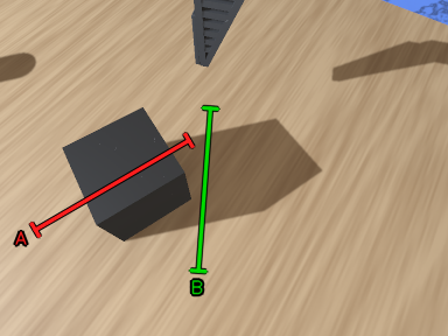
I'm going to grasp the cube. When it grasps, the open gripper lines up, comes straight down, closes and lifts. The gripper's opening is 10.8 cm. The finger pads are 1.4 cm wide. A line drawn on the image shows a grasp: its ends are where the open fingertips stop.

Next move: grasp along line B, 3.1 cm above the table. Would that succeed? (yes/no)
no
